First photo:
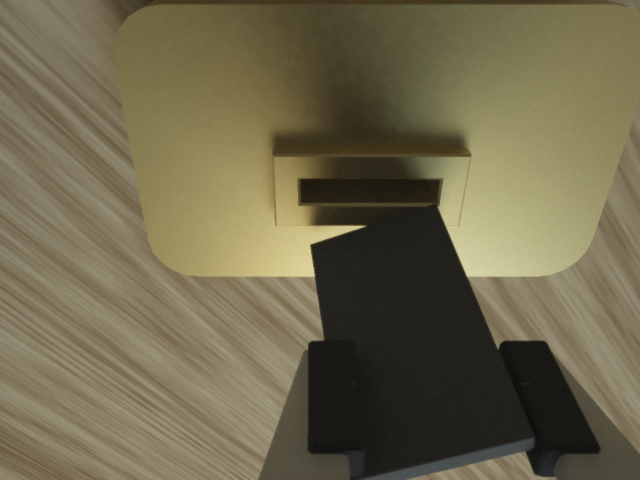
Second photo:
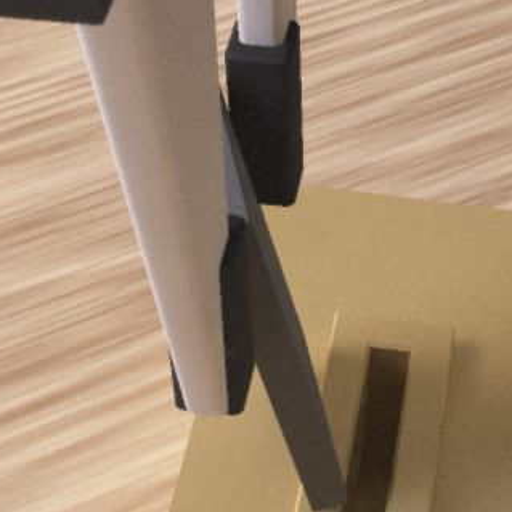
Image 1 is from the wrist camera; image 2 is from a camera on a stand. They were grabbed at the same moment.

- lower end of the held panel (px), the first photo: (374, 230)
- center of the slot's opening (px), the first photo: (369, 192)
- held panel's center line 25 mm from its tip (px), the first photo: (400, 325)
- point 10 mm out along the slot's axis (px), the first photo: (374, 216)
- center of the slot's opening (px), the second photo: (377, 426)
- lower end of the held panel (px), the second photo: (308, 421)
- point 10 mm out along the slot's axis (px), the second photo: (381, 374)
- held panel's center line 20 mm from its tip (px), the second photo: (273, 321)
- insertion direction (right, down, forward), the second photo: [-0.05, 0.68, 0.73]
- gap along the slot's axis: 1 mm
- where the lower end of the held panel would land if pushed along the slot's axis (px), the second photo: (308, 426)
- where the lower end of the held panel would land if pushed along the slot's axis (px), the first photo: (373, 228)
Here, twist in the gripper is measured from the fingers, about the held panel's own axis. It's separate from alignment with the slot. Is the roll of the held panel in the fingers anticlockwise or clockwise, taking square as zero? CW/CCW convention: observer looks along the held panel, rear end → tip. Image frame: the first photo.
anticlockwise
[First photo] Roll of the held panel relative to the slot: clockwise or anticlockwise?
anticlockwise
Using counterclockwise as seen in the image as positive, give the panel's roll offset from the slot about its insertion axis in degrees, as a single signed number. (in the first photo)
20
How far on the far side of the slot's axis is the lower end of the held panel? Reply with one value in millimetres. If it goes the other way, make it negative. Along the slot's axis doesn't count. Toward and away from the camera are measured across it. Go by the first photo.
9
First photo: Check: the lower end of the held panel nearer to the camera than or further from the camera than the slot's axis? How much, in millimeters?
9 mm further
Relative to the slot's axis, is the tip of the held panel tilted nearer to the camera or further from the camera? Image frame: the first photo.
nearer
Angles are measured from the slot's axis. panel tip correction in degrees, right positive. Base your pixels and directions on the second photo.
-13
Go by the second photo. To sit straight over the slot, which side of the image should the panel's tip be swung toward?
Left
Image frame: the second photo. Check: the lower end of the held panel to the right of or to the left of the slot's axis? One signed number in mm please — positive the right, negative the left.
-9
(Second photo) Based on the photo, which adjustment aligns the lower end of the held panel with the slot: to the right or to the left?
right
